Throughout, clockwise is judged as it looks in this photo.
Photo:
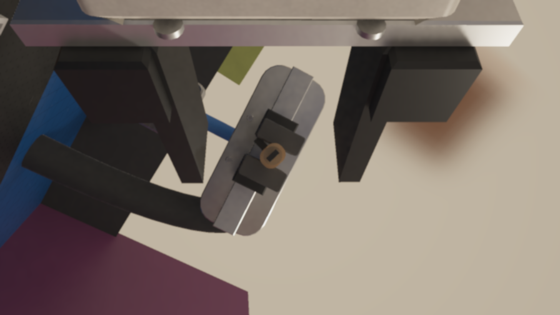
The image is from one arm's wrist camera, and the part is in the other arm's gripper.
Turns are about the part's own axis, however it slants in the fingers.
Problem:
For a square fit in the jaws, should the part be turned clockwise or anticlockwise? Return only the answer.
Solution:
Anticlockwise
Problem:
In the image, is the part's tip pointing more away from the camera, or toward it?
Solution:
Toward
